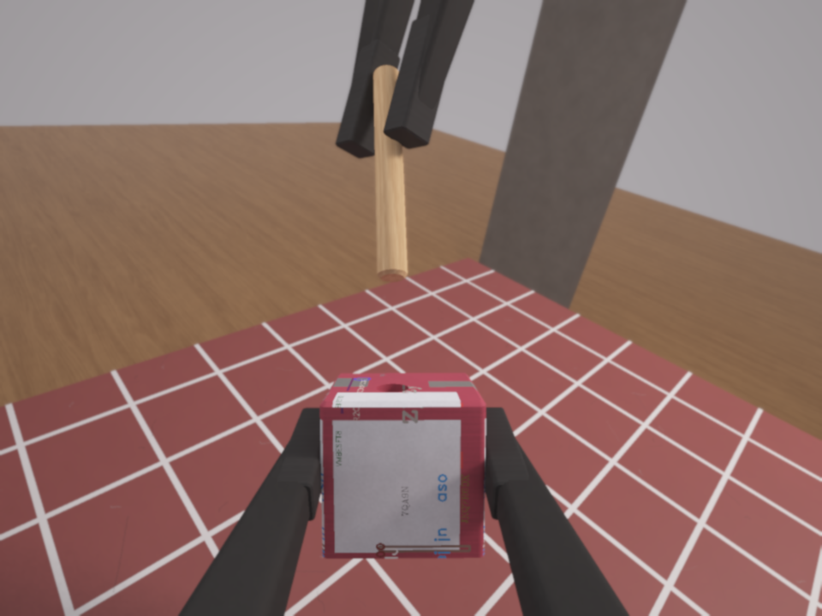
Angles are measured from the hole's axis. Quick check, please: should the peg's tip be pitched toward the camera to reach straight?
No
